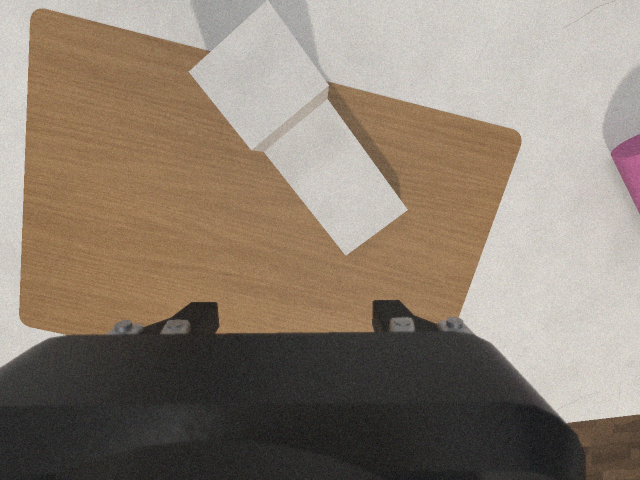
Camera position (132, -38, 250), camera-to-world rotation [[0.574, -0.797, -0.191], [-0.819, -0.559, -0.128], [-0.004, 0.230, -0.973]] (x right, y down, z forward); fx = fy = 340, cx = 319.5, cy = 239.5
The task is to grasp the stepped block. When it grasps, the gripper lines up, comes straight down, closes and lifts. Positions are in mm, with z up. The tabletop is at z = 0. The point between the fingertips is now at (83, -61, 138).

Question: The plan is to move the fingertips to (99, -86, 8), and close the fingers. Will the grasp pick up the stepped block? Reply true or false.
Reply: false

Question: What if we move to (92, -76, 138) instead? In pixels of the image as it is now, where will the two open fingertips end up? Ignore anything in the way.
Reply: (269, 318) and (423, 316)

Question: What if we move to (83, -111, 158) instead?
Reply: (334, 426) and (507, 425)

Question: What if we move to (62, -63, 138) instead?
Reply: (193, 361) and (341, 359)

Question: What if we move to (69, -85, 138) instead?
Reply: (254, 376) and (401, 375)

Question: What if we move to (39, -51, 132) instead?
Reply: (142, 379) and (281, 378)

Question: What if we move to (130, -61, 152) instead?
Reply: (286, 216) and (476, 213)

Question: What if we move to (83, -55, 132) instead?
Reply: (211, 300) and (358, 298)

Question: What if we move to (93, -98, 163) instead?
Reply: (319, 394) and (507, 392)
